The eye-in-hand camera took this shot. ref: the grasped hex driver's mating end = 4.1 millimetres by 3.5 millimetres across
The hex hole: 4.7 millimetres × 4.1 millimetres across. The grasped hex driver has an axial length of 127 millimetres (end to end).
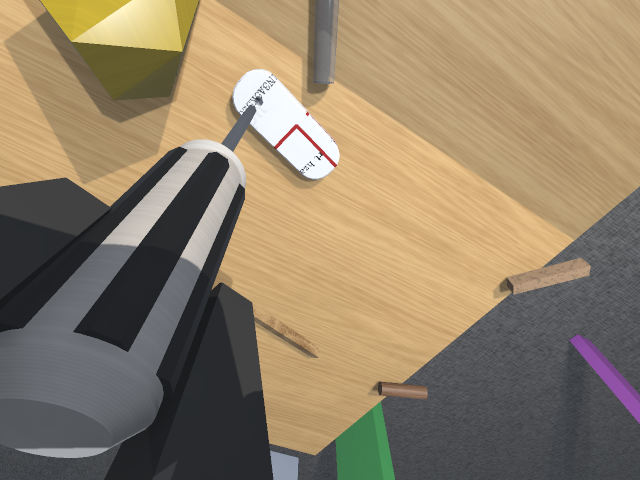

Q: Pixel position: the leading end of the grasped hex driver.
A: (251, 109)
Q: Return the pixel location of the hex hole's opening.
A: (258, 101)
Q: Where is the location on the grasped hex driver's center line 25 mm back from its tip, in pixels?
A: (240, 126)
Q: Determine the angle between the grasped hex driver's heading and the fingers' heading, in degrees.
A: 2
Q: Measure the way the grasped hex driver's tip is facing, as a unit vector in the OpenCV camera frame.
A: [-0.02, -0.58, 0.81]
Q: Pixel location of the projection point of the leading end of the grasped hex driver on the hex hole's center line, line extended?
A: (248, 113)
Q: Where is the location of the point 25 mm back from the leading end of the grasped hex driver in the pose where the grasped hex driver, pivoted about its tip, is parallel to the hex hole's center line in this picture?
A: (240, 122)
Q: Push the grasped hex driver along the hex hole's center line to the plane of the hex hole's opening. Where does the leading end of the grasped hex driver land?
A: (261, 98)
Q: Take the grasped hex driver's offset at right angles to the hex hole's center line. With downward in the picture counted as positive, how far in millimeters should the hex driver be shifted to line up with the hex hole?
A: +1.5 mm
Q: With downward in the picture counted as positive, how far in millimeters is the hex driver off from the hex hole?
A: -1.5 mm
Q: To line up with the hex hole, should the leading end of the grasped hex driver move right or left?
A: left
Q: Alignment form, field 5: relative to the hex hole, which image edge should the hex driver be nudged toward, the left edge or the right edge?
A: Left edge
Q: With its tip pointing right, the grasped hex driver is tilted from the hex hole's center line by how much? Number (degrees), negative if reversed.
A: 0
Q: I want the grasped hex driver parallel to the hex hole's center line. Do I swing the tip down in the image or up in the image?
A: down
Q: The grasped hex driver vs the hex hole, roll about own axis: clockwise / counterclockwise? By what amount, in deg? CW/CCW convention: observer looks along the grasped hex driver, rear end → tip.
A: Unclear from this view: somewhere between 23° clockwise and 6° counterclockwise. I'd look again from closer, or from another side.
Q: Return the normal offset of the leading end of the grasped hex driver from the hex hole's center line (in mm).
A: 2.2
